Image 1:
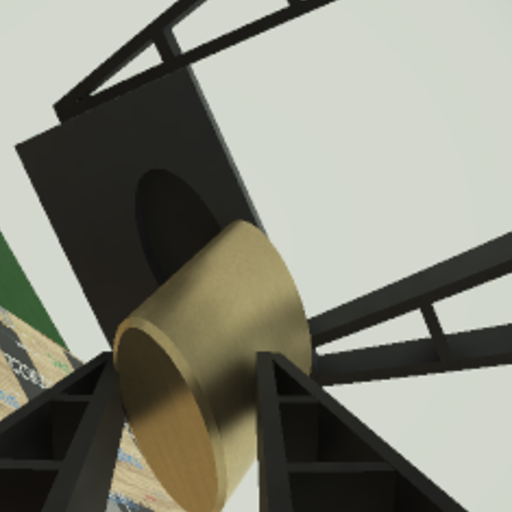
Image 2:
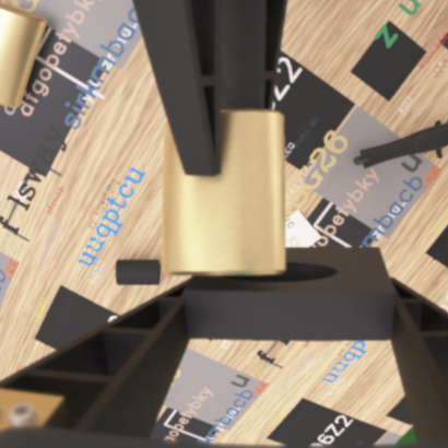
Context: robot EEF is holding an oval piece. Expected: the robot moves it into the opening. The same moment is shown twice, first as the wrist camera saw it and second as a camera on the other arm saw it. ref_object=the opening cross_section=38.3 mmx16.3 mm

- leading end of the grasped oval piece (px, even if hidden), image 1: [267, 307]
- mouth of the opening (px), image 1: [189, 257]
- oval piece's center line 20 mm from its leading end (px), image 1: [230, 351]
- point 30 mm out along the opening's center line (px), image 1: [179, 293]
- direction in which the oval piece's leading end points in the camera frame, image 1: [0.40, -0.35, 0.85]
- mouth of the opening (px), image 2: [275, 271]
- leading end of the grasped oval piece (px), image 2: [222, 275]
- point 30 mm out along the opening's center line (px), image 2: [273, 175]
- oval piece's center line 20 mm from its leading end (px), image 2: [221, 206]
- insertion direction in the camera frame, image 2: [0.00, 0.95, 0.31]
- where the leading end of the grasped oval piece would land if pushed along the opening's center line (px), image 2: [223, 284]
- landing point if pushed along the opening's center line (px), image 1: [267, 303]
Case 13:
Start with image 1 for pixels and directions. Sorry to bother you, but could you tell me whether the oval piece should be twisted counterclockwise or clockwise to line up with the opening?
Counterclockwise
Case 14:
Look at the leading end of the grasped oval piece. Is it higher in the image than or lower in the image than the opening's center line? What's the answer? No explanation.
lower
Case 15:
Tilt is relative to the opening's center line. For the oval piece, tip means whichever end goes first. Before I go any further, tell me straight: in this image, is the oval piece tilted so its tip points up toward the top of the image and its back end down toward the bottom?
Yes
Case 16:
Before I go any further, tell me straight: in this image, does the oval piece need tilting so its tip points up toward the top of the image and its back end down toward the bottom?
No
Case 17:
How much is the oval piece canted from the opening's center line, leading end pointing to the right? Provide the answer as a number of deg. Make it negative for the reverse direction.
+20
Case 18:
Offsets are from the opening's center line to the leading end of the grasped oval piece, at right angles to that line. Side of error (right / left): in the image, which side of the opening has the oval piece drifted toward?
Right
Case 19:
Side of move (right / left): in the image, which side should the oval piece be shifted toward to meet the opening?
Left
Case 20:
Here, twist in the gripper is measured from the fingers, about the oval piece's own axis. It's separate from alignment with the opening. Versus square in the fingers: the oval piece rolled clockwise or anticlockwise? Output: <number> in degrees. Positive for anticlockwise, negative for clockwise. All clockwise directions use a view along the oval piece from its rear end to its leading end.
+19
